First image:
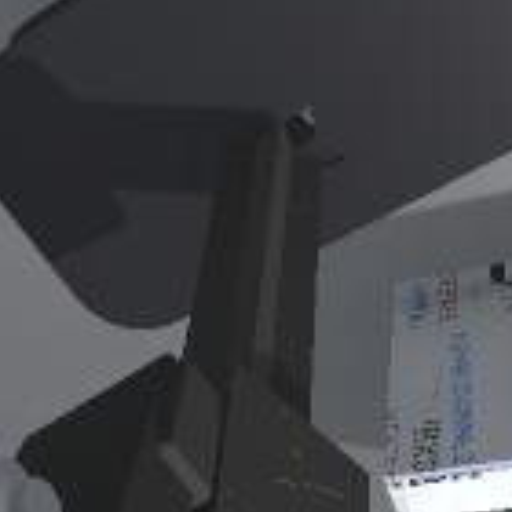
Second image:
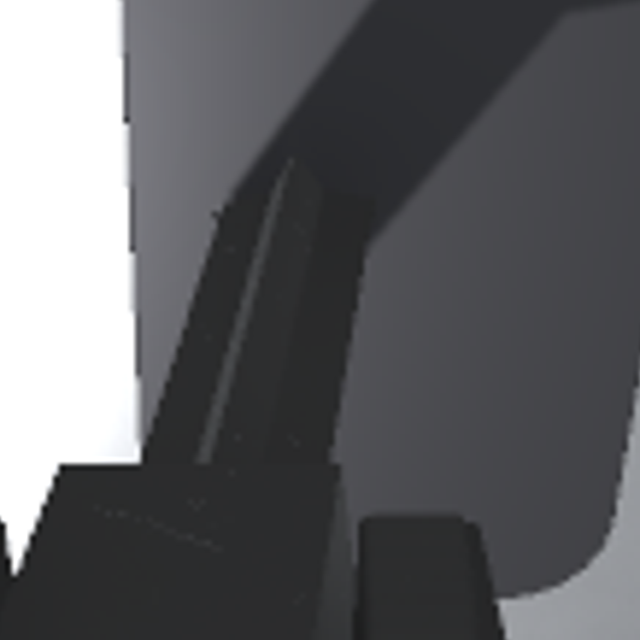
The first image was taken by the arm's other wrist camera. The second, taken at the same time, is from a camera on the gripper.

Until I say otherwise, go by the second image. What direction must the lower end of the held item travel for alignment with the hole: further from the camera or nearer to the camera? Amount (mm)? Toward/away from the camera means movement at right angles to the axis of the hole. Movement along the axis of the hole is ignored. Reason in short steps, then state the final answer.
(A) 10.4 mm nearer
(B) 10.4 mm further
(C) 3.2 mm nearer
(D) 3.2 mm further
The second image: leading end at (302, 218), hole at (293, 237)
The first image: leading end at (271, 159), hole at (290, 153)
Let g be the gap along the axis, d the offset away from the second image's camera, and s the offset to the right in the second image
s ≈ 1.2 mm
In the second image it looks -2.2 mm out along the axis: 0.51 g + 0.86 d - 0.01 s = -2.2
In the first image it looks 2.2 mm out along the axis: 0.51 g - 0.69 d - 0.52 s = 2.2
Solving: g = 1.2 mm, d = -3.2 mm
So: D
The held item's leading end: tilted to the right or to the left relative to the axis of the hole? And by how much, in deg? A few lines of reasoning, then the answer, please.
Leading end at (302, 218)
50 mm back along its center line: (237, 487)
If it were straight, that would be at (315, 489)
The difference has a component of 77.9 px to the left
At about 10.79 px/mm, that's 77.9 / 10.79 = 7.2 mm
Its tail end leans asin(7.2 / 50) = 8° that way, so its leading end points to the right
So: 8° right
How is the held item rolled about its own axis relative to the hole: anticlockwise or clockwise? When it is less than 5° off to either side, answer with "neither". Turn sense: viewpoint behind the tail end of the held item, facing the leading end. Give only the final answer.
Anticlockwise
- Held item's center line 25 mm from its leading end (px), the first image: (259, 256)
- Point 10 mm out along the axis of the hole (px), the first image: (281, 181)
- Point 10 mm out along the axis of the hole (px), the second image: (294, 282)
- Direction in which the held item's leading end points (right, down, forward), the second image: [0.14, -0.58, 0.80]
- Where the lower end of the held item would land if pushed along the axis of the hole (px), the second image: (302, 213)
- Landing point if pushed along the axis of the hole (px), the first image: (272, 156)
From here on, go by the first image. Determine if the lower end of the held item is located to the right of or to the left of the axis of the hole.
Left
